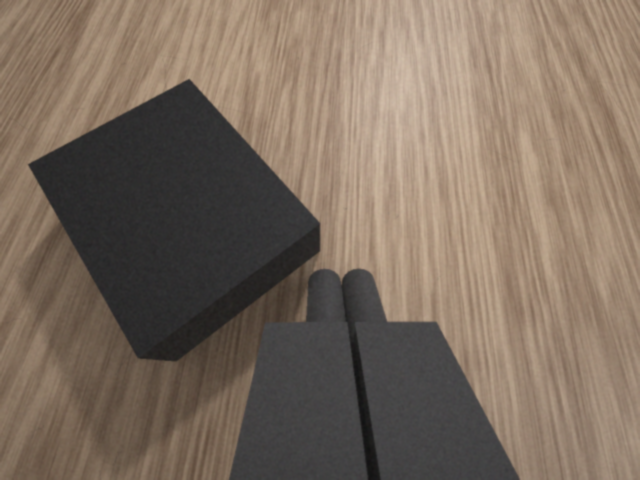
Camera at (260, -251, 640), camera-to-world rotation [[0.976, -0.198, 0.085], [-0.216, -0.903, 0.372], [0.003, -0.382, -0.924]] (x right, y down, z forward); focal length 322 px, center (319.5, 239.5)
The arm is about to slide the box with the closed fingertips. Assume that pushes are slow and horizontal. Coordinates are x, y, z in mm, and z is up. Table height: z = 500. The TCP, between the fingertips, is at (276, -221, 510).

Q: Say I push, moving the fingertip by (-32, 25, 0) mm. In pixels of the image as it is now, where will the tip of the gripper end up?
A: (255, 247)

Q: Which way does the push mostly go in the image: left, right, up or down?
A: left

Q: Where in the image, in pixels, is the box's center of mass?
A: (183, 210)

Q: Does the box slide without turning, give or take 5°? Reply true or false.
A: true
